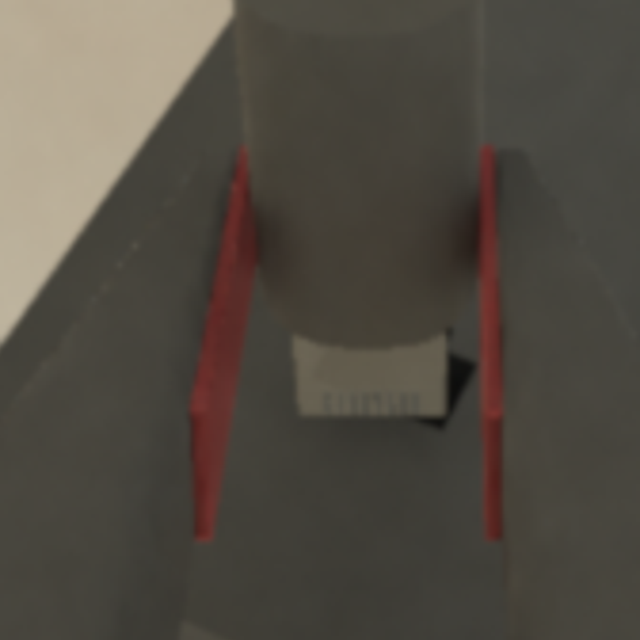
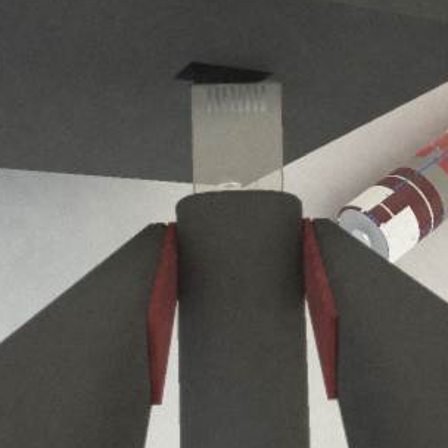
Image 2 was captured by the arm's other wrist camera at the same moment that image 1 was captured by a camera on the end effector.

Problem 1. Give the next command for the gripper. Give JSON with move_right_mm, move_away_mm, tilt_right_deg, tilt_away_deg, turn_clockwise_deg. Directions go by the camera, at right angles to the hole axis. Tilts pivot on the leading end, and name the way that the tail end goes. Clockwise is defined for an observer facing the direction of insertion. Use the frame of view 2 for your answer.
{"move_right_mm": -1.7, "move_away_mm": 3.0, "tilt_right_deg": 0, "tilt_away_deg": 0, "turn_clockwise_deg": 25}
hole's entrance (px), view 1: [395, 370]
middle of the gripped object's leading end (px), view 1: [372, 381]
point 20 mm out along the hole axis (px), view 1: [390, 229]
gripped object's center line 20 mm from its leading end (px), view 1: [367, 235]
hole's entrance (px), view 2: [223, 75]
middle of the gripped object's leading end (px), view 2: [236, 90]
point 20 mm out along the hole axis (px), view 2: [227, 219]
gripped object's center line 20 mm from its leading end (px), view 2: [239, 238]
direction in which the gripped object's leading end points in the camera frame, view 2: [-0.03, -0.99, 0.12]
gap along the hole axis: 3.1 mm
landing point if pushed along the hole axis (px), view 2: [235, 67]
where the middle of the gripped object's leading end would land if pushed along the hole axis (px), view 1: [373, 401]
